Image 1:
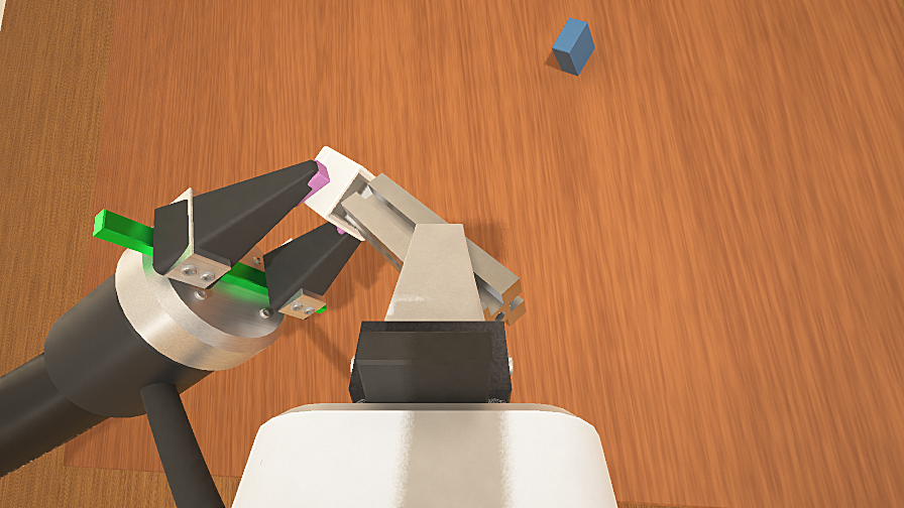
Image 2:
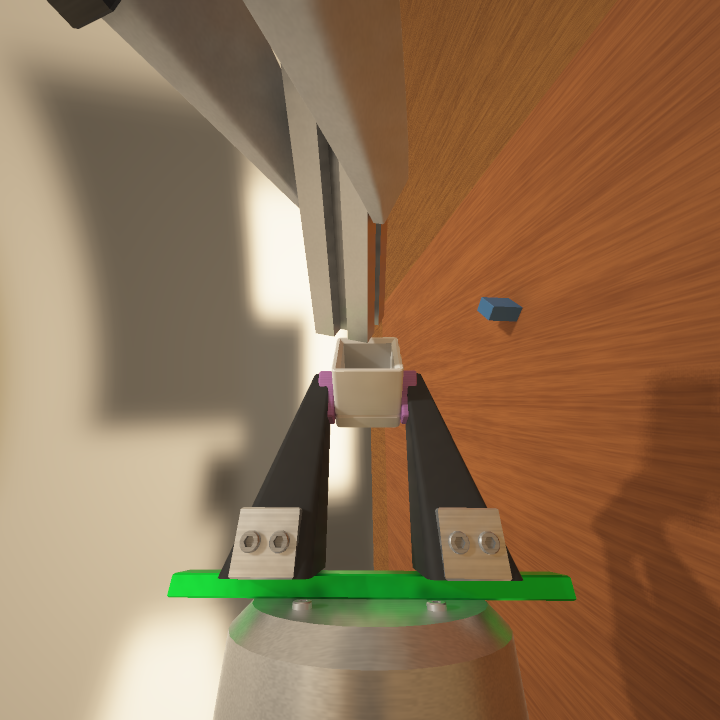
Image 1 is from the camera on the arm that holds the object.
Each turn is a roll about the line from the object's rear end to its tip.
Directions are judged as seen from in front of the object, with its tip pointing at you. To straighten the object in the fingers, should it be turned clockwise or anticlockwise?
Anticlockwise
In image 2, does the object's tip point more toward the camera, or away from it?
Away
